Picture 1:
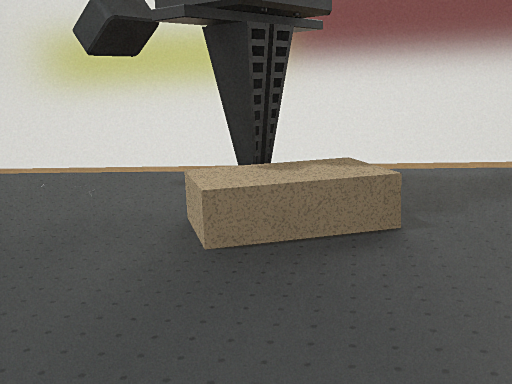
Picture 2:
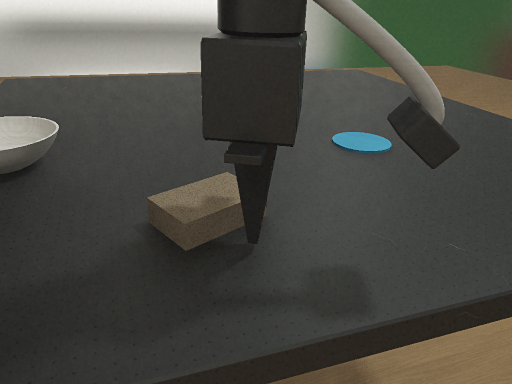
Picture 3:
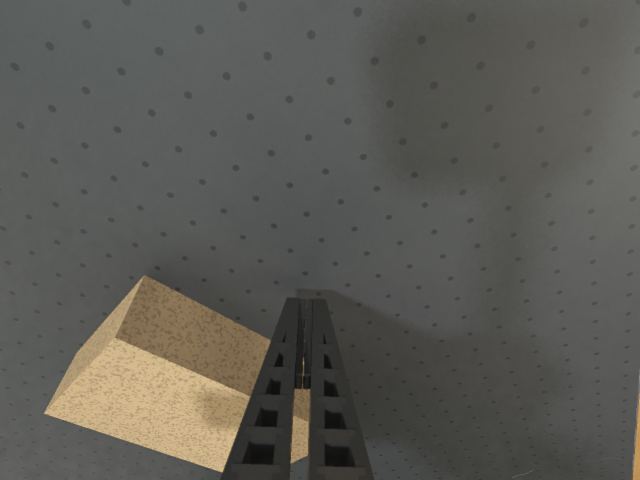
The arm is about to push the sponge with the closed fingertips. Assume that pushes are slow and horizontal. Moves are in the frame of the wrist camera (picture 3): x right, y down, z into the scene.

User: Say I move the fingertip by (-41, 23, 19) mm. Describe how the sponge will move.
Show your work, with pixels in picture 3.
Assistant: The push goes from (306, 305) to (201, 356).
In picture 3, it goes mostly left.
The center of mass is at (206, 393). Projected to the push's height, it's at (209, 381).
The push's line passes above the center of mass.
Pushing left, above the center of mass, turns it counterclockwise.
Answer: It slides, and turns counterclockwise by about 20° (seen from above).

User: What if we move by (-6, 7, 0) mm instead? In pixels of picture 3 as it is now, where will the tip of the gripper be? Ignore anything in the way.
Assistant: (288, 328)

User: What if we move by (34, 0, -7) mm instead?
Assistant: (408, 309)

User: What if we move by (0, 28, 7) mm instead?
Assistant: (306, 381)
